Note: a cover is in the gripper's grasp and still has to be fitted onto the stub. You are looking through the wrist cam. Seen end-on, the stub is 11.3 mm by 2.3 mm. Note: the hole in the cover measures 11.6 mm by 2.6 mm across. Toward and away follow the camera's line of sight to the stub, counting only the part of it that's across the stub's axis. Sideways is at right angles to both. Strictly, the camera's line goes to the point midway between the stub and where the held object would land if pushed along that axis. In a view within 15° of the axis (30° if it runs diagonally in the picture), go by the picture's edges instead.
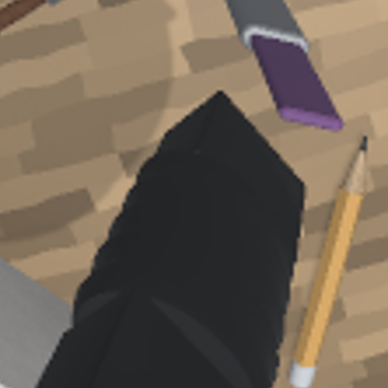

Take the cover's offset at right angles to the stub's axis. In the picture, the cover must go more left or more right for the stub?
More right
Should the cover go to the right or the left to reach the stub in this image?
The right
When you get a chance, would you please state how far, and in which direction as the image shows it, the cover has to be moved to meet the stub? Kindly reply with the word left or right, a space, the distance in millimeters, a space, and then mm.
right 14.0 mm
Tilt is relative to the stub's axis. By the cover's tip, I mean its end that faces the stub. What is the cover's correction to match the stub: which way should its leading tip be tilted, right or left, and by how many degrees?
Left, 12 degrees
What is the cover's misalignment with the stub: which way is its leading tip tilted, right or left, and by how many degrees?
Right, 12 degrees
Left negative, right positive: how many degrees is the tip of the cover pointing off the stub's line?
12°
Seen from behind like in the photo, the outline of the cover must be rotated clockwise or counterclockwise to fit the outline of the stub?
counterclockwise
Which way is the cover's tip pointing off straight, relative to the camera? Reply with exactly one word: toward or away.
away
